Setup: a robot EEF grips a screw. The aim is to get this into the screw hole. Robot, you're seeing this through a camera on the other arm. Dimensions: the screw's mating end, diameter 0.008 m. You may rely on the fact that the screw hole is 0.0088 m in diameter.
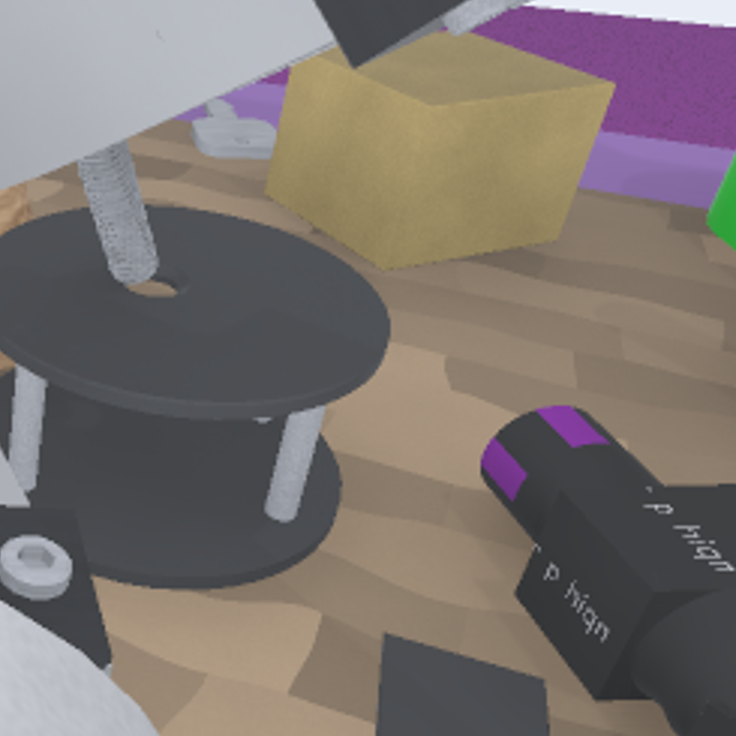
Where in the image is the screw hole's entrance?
(153, 278)
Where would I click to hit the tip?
(134, 266)
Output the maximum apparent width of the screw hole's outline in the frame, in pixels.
54 px
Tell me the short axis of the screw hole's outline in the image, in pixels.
24 px
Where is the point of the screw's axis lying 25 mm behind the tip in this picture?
(107, 173)
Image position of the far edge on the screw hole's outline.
(155, 267)
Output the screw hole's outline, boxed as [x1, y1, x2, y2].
[126, 266, 180, 291]
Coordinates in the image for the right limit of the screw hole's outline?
(180, 282)
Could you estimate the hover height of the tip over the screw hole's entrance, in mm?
2 mm
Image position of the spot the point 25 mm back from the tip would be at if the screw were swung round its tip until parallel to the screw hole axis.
(155, 124)
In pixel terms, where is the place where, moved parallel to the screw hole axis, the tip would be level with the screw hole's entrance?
(132, 276)
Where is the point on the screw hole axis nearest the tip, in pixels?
(155, 268)
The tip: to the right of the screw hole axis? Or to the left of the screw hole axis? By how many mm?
left, 3 mm
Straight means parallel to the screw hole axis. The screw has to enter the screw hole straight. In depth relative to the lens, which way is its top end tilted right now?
Toward the lens
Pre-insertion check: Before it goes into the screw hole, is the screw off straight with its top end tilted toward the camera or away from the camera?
Its top end is tilted 30° toward the camera.
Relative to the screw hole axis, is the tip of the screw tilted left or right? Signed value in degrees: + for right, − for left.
+13
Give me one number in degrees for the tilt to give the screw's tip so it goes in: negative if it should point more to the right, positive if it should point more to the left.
+13°
